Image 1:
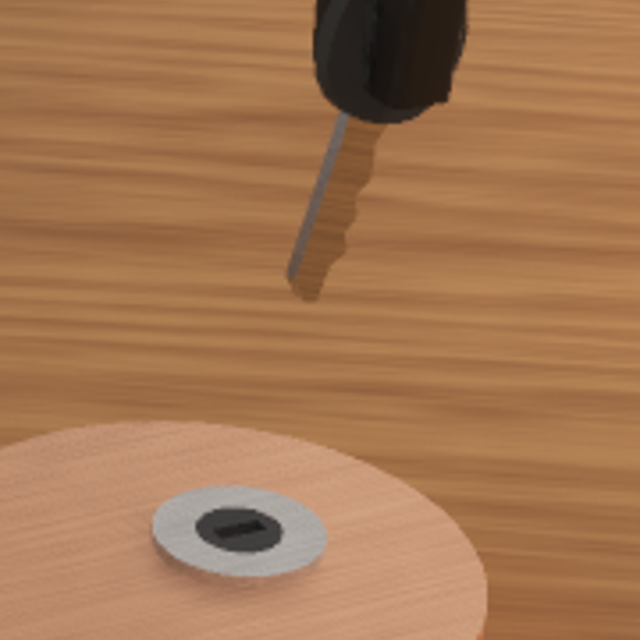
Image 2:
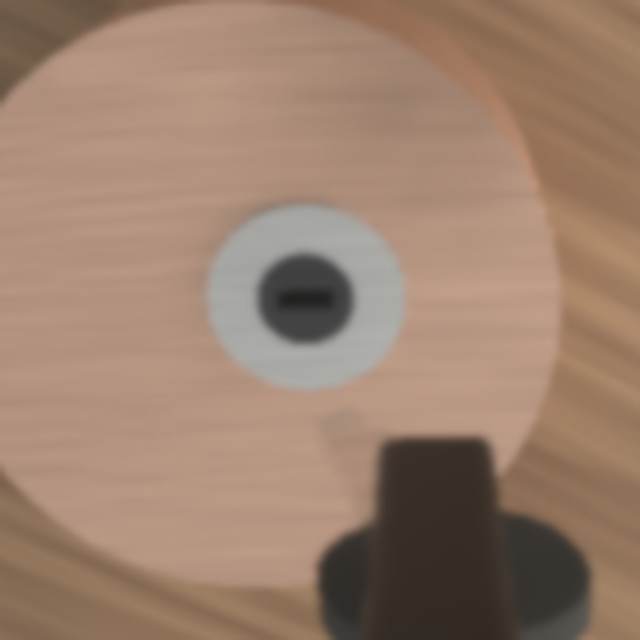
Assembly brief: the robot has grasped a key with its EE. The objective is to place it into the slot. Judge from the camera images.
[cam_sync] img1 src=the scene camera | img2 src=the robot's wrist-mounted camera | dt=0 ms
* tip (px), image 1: (304, 299)
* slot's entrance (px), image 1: (239, 529)
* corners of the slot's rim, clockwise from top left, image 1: (211, 530), (257, 520), (266, 529), (221, 539)
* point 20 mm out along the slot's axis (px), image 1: (251, 418)
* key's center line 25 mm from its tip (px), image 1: (358, 139)
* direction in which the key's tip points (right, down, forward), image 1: [-0.27, 0.88, 0.39]
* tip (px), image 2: (344, 419)
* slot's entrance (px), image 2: (305, 299)
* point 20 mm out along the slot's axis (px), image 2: (292, 357)
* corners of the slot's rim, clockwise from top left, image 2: (275, 290), (334, 288), (335, 308), (276, 310)
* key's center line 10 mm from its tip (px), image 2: (366, 454)
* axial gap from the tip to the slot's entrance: 39 mm
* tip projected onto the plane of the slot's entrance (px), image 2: (358, 295)
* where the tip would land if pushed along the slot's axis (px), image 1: (279, 519)

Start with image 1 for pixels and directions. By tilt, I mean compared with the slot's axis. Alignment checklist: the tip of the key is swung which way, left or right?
left

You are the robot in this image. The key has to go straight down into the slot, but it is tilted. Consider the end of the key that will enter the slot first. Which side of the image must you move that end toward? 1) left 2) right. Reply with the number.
2

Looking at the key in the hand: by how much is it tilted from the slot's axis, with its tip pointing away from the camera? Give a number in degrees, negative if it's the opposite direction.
-12

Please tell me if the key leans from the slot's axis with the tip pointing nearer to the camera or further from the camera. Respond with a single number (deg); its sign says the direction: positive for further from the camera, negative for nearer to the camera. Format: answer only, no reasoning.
-12

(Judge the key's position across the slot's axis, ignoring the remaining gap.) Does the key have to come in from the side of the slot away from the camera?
Yes

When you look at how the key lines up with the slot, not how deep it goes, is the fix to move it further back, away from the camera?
No

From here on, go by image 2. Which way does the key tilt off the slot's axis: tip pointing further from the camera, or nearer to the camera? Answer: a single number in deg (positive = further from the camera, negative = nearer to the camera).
7
